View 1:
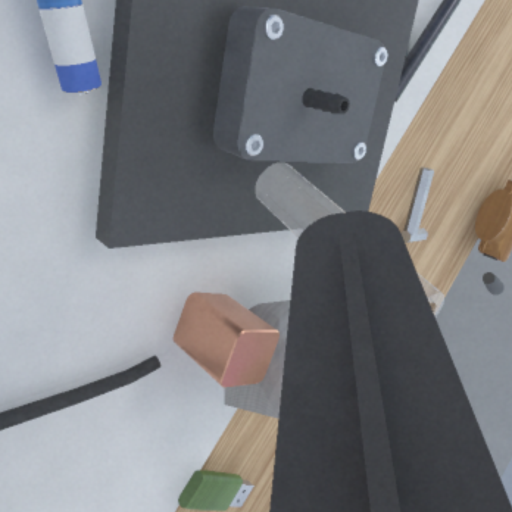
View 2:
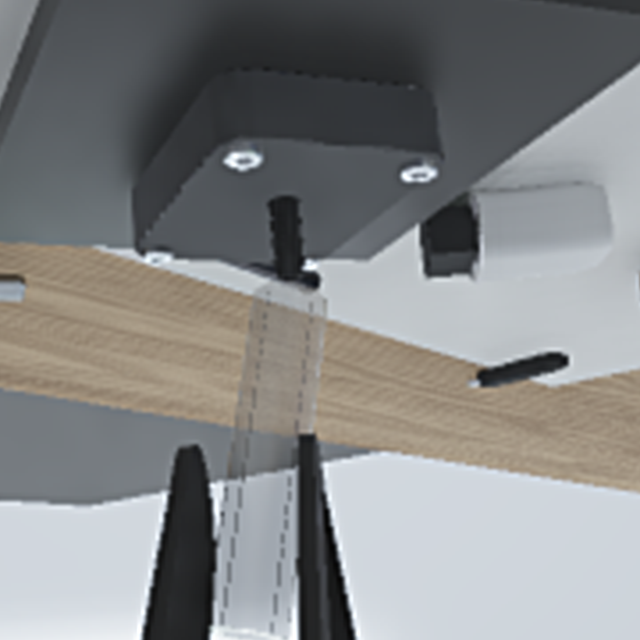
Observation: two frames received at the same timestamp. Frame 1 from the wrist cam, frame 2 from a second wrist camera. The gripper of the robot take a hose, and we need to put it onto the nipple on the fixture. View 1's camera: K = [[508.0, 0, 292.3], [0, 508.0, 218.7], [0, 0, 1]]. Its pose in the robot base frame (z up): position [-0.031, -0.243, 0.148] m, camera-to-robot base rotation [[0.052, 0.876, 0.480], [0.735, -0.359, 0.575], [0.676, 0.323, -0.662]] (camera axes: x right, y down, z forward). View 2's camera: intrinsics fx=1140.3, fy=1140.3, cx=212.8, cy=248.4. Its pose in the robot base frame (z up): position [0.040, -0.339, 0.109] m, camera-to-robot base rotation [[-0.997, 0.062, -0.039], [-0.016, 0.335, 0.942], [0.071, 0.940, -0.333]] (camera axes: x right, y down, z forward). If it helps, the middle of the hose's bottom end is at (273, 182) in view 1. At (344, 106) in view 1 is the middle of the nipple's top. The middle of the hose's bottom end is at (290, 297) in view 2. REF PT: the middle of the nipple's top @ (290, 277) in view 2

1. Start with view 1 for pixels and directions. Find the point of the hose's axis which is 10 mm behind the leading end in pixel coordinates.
(297, 203)

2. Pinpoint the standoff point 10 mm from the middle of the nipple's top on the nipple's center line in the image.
(368, 111)

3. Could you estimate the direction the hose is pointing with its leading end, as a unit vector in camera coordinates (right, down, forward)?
[-0.58, -0.55, 0.60]

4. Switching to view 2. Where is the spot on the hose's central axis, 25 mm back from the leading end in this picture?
(270, 453)

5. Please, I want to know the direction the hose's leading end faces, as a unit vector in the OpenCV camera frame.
[0.15, -0.89, 0.44]

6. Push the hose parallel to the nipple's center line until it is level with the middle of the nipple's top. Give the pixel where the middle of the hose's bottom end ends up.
(280, 190)

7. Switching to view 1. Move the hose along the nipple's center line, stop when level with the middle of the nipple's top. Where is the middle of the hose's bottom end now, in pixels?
(230, 164)

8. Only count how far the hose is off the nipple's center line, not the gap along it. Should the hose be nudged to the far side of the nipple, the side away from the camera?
Yes

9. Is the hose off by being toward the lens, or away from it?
Toward the lens, 38 mm.

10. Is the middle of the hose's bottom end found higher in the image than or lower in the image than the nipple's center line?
lower

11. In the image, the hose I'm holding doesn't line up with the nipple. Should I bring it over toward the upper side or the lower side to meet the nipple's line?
upper

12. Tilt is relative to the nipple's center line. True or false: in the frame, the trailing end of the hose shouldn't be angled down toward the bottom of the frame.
True

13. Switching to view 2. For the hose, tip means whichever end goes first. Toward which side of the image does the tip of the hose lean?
Right

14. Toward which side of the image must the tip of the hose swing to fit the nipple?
Left
